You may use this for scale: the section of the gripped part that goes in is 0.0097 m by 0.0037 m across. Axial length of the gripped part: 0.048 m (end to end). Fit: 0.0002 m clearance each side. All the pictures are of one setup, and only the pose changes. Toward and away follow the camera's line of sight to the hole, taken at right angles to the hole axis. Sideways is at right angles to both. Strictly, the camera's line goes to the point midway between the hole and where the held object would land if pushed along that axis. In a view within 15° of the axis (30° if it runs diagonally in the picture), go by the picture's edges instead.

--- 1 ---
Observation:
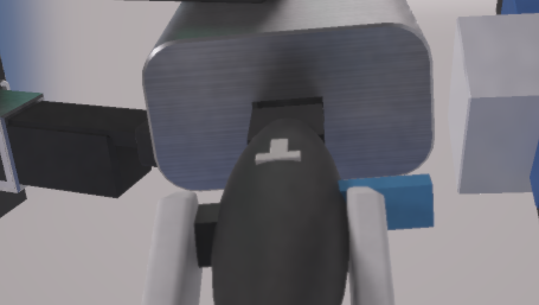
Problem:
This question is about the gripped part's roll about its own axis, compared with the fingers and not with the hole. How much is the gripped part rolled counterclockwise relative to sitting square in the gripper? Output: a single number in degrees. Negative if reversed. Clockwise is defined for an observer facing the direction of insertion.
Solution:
3.2

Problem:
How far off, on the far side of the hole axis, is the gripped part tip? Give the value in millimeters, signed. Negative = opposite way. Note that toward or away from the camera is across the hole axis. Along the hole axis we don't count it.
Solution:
0.1

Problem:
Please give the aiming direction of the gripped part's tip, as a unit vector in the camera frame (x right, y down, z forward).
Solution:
[0.00, -0.33, 0.94]

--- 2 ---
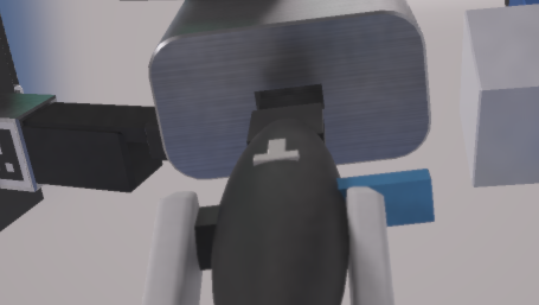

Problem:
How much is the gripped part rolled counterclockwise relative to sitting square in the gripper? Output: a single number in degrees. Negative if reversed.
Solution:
5.6

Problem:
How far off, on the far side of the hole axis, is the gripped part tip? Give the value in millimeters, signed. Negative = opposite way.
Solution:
0.0

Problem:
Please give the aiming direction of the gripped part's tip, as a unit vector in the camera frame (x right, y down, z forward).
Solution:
[0.00, -0.33, 0.94]

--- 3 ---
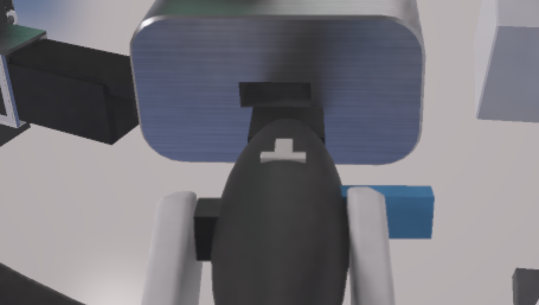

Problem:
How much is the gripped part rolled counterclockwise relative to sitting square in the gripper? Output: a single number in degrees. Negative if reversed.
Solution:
-2.1

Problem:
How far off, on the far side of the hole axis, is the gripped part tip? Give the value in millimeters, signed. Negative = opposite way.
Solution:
2.4

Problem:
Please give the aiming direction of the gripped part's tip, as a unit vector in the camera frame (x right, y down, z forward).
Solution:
[0.00, -0.33, 0.94]

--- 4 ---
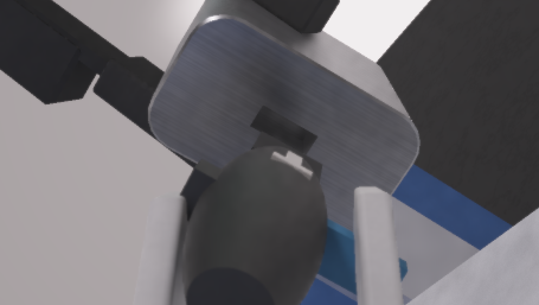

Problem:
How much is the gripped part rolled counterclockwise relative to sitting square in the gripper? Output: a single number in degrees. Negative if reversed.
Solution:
-30.0

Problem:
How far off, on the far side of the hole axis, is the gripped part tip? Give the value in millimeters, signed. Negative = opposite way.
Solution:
-0.1

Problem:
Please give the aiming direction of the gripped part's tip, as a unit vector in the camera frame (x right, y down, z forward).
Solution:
[0.06, -0.11, 0.99]

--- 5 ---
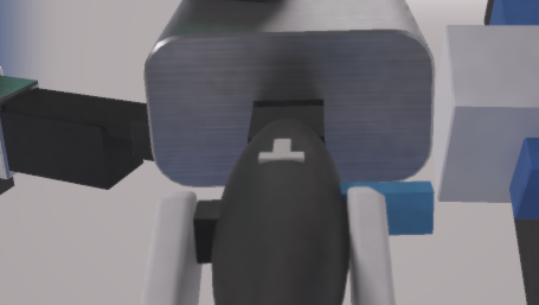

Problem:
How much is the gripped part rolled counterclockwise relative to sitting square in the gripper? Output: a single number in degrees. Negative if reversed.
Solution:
0.0

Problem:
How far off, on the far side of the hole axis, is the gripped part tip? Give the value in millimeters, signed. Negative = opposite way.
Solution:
0.0

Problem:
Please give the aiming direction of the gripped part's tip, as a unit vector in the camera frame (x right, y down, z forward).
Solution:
[0.00, -0.33, 0.94]

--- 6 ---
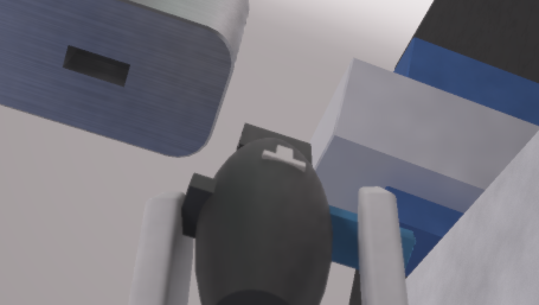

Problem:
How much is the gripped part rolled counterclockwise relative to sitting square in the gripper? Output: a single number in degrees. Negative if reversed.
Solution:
-20.1

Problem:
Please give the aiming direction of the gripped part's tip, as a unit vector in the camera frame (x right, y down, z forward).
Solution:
[-0.01, -0.19, 0.98]

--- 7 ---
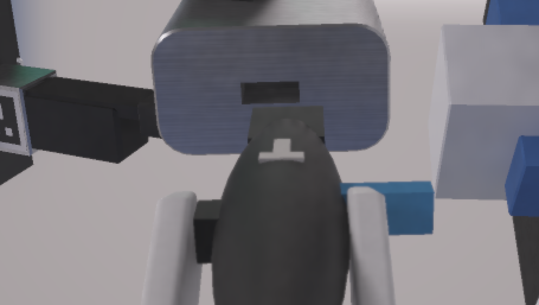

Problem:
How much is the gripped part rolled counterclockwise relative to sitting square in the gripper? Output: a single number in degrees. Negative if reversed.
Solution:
0.0

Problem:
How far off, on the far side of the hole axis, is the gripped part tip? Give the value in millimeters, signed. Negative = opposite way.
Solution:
-5.9

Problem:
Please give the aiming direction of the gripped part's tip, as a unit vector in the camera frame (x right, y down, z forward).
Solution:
[0.00, -0.33, 0.94]

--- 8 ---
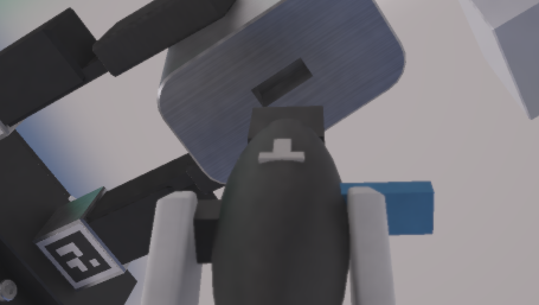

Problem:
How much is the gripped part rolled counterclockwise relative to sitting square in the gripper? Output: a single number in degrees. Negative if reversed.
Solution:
0.0

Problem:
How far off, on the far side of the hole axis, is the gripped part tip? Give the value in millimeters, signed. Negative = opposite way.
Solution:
-2.0

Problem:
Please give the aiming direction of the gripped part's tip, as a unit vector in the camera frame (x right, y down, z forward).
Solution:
[0.00, -0.33, 0.94]
